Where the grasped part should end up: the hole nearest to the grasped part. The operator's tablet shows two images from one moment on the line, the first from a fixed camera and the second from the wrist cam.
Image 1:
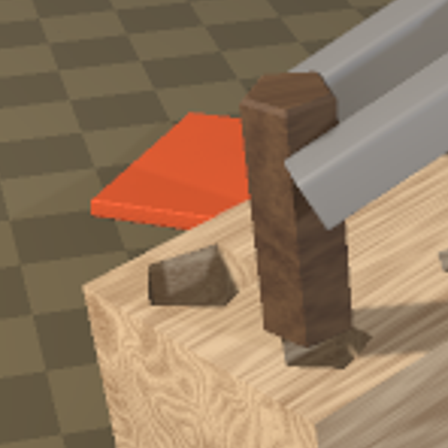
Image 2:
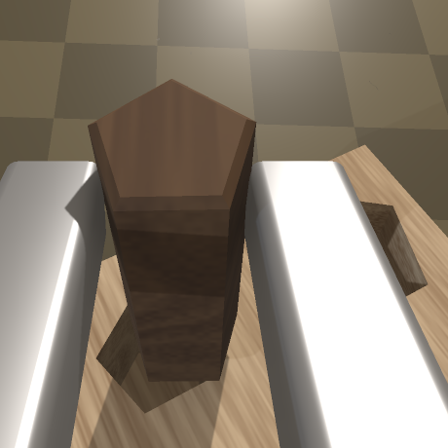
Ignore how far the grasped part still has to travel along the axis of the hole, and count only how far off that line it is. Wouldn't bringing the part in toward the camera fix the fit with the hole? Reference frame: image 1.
Yes
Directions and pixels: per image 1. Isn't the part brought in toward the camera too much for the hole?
No
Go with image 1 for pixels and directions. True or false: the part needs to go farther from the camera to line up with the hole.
False
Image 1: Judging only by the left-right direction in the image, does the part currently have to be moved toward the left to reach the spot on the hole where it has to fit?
No
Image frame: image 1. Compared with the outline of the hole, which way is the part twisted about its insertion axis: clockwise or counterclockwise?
It's twisted clockwise.
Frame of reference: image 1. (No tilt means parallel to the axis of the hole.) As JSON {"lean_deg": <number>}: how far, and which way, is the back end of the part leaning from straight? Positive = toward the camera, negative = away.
{"lean_deg": 2}
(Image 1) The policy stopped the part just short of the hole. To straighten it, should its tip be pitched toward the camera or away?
Its tip should be pitched toward the camera.
